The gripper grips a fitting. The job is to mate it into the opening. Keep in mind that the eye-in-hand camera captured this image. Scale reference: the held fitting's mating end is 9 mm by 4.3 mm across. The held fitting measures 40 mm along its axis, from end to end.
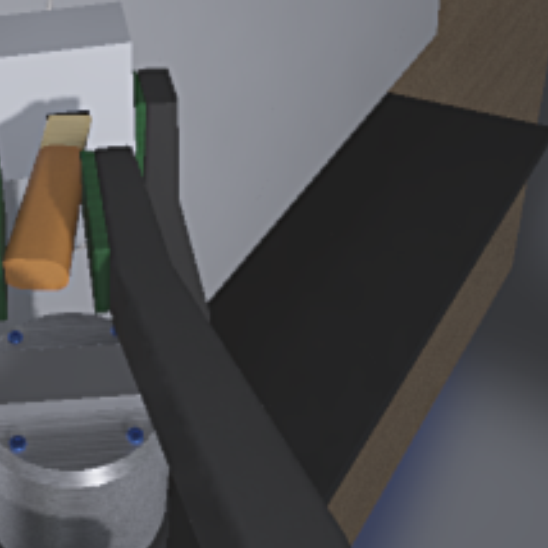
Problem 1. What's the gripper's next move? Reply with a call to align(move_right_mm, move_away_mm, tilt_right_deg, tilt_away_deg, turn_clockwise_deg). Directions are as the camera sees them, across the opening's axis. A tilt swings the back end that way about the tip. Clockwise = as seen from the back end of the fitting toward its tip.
align(-0.5, 4.8, 13, 0, 1)

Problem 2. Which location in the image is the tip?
(71, 123)

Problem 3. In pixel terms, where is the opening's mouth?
(68, 120)

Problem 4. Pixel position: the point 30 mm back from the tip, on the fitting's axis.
(44, 231)

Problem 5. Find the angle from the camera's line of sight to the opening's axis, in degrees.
37.6°

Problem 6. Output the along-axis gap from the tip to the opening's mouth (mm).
7.1 mm

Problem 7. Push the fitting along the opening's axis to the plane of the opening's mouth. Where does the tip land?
(68, 102)

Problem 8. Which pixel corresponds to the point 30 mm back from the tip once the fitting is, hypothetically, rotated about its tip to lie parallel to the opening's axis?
(84, 229)
